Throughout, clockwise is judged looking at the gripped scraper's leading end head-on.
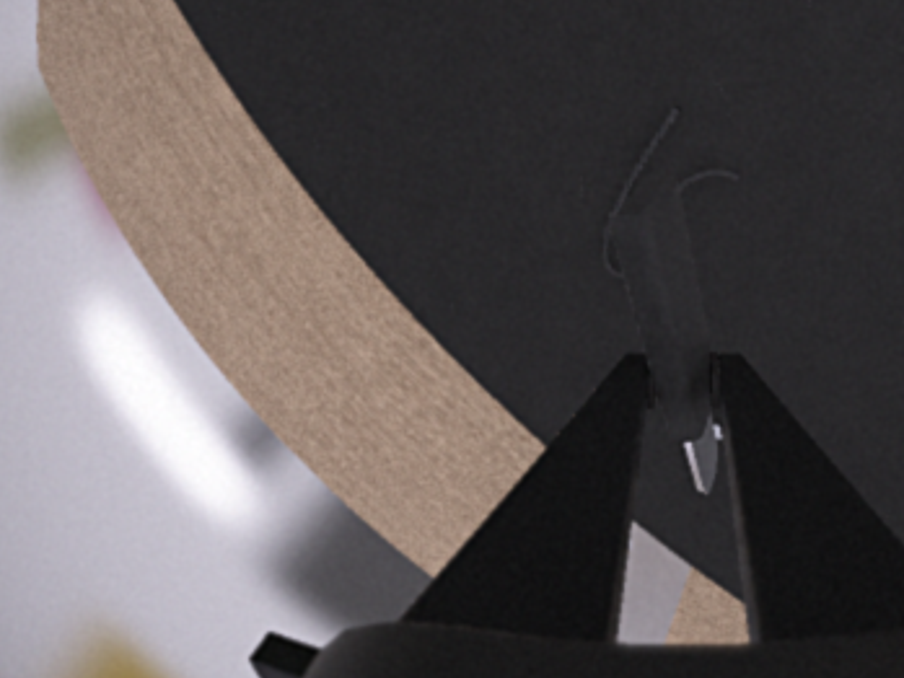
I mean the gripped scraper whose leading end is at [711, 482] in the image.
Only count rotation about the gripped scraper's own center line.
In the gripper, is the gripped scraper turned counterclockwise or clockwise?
counterclockwise
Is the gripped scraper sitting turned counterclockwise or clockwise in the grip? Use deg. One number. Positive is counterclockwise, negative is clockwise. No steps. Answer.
+16
